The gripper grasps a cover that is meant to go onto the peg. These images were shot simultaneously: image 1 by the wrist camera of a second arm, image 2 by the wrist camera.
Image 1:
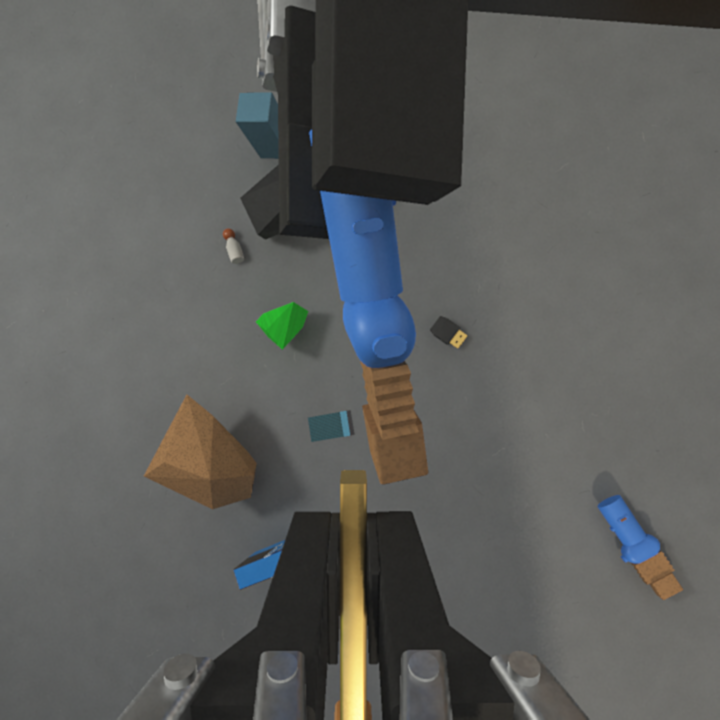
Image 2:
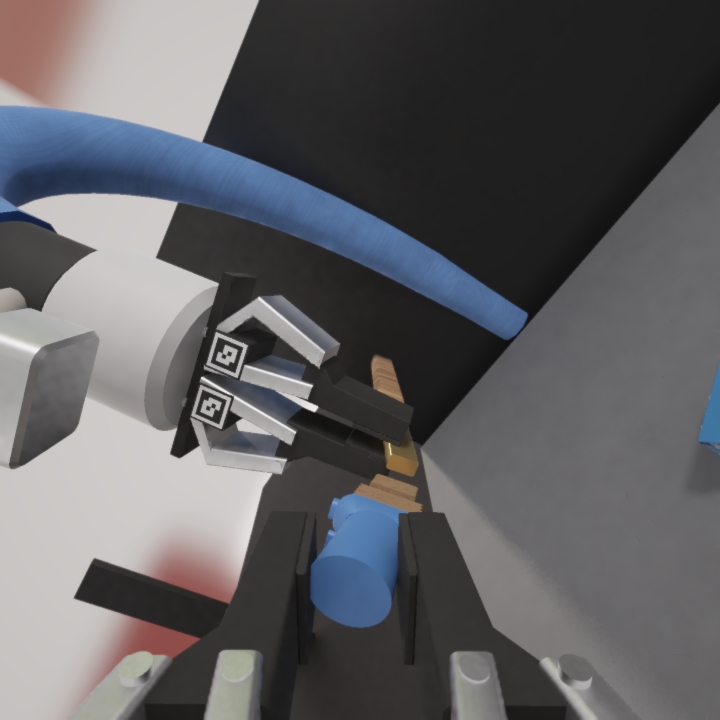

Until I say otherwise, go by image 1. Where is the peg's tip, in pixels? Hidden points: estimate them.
[353, 476]

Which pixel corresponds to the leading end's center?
[397, 462]

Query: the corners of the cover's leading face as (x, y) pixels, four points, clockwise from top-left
[369, 450], [412, 441], [429, 475], [380, 486]

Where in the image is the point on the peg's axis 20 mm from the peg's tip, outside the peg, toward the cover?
[353, 398]

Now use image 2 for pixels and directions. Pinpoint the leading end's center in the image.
[393, 494]

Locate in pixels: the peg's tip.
[402, 465]

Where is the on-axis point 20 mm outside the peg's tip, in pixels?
[407, 491]

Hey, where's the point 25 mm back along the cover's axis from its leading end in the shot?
[383, 514]

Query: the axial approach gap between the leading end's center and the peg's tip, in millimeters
3.7 mm

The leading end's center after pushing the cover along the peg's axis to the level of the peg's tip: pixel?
[392, 489]

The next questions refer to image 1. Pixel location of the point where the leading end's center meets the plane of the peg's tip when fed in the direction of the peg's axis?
[397, 476]

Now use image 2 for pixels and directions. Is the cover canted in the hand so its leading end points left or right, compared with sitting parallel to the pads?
Right

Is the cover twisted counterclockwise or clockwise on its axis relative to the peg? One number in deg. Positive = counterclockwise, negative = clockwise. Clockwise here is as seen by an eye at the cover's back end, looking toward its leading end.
+5

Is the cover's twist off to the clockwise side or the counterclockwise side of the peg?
counterclockwise

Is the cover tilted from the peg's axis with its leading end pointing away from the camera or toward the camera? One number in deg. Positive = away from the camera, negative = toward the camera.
+17

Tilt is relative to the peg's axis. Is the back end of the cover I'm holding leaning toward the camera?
Yes.

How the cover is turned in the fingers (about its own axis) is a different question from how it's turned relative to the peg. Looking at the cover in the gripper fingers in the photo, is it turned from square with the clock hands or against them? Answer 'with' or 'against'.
with

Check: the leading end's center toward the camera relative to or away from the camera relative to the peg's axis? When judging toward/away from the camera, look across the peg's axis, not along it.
Away

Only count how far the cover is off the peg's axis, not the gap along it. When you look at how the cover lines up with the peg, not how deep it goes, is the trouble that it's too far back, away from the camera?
Yes

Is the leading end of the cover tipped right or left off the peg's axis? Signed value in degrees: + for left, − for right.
-9

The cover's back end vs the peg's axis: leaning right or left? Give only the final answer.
Left

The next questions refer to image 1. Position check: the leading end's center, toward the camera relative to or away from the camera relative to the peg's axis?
Away

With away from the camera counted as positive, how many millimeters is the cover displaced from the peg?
0.7 mm
